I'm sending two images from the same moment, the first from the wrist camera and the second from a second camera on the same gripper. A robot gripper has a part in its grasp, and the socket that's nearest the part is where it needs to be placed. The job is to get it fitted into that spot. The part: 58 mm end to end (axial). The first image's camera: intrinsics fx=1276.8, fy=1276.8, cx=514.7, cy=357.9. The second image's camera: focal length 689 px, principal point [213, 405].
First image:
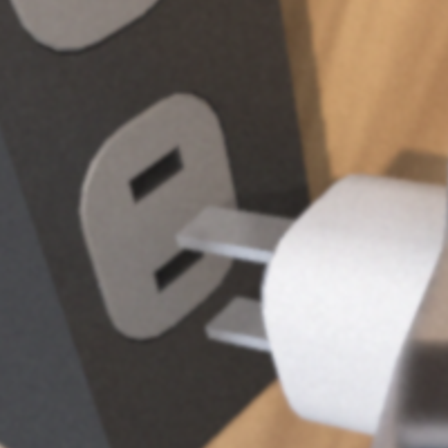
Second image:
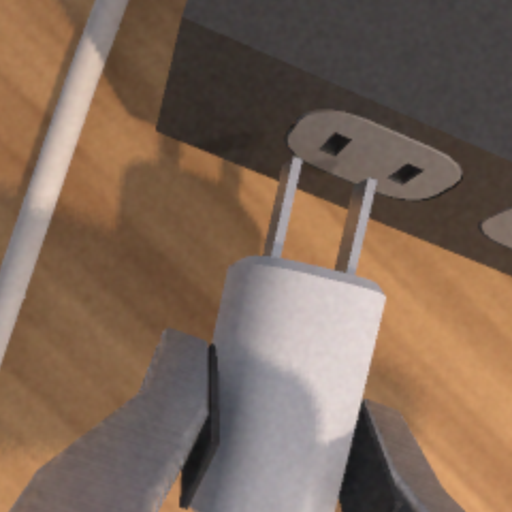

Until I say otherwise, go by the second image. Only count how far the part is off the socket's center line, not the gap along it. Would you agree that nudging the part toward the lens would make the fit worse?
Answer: Yes
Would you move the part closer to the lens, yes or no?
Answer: No
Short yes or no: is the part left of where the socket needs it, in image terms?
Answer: Yes
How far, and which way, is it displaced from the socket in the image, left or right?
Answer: 5.7 mm left
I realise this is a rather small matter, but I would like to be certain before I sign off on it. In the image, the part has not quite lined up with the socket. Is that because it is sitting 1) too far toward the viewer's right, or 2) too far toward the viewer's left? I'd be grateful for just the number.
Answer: 2
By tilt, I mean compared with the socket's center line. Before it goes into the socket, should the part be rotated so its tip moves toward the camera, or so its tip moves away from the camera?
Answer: It should be rotated so its tip moves away from the camera.
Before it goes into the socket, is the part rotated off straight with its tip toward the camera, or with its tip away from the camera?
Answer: It's rotated with its tip toward the camera.
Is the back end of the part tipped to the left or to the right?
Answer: right
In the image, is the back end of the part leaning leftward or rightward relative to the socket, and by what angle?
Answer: Rightward, 5.6°
